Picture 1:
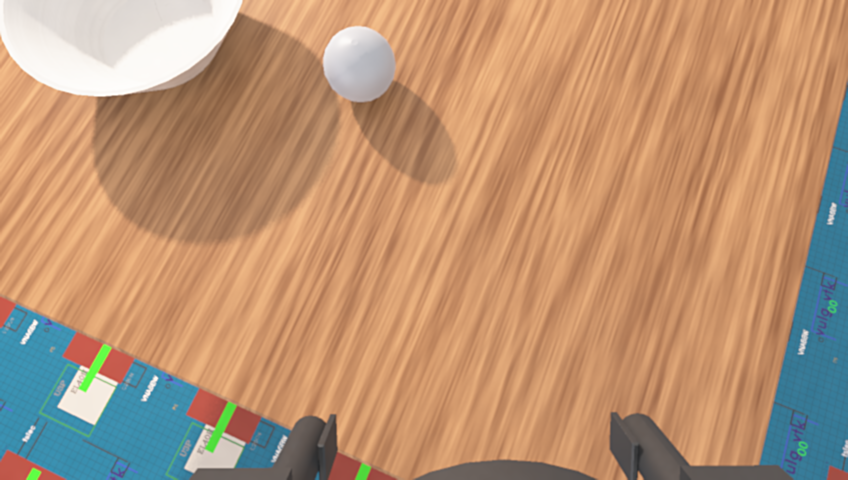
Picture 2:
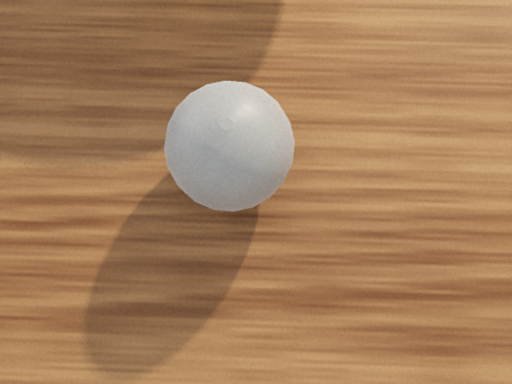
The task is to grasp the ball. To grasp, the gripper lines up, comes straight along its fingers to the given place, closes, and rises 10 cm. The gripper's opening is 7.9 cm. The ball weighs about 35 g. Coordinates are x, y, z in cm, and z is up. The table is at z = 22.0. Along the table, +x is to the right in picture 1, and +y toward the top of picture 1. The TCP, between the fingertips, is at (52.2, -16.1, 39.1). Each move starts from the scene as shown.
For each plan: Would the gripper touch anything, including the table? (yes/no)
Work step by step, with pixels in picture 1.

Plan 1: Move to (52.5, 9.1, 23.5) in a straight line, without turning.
Path of the gripper's tip: (472, 431) to (454, 38)
Height above the table: 17.1 cm to 1.5 cm
After 25.0 cm, a finger hits the ball at (376, 65).
Answer: yes

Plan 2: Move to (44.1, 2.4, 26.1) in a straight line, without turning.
Path of the gripper's tip: (472, 431) to (322, 104)
Height above the table: 17.1 cm to 4.1 cm
Nothing is in the way.
Answer: no
